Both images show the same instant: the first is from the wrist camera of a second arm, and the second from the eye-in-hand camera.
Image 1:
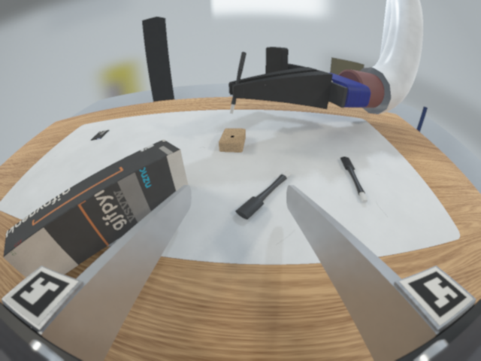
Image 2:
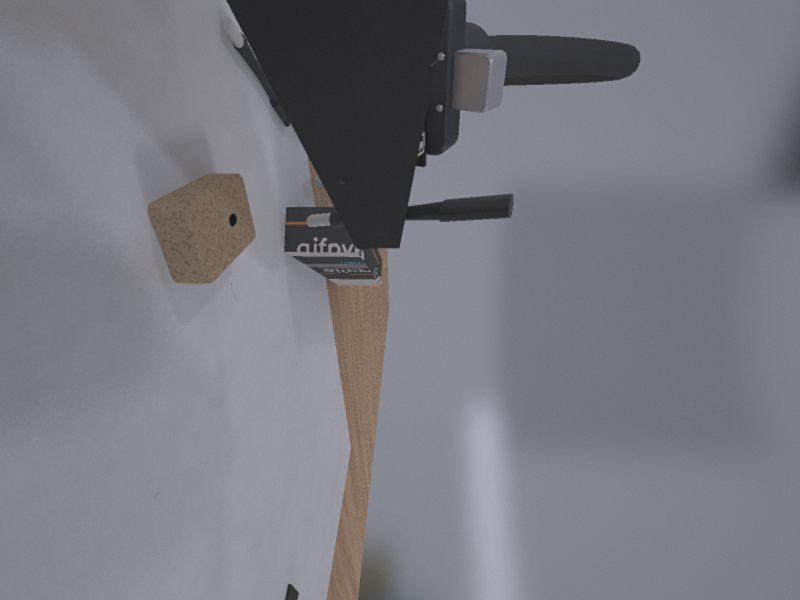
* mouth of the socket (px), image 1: (232, 136)
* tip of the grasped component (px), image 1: (231, 113)
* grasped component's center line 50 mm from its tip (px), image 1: (240, 67)
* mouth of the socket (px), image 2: (233, 219)
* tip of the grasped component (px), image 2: (310, 220)
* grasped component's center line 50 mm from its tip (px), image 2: (452, 209)
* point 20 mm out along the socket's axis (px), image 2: (290, 220)
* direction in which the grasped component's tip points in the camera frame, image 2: [-0.92, -0.02, 0.39]
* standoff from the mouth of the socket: 27.2 mm
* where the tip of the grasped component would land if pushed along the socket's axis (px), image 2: (233, 220)
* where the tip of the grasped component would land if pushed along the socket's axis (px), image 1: (232, 136)

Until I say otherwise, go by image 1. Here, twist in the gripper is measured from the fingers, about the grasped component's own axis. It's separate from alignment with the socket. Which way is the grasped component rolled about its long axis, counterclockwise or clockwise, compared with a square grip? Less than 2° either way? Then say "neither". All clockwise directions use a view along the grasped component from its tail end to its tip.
clockwise

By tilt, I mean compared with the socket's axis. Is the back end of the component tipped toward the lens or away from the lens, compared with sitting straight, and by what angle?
Away from the lens, 16°

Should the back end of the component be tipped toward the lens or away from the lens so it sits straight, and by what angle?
Toward the lens, 16°

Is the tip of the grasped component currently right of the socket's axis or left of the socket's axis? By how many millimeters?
0.0 mm

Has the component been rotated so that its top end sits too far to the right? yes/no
yes
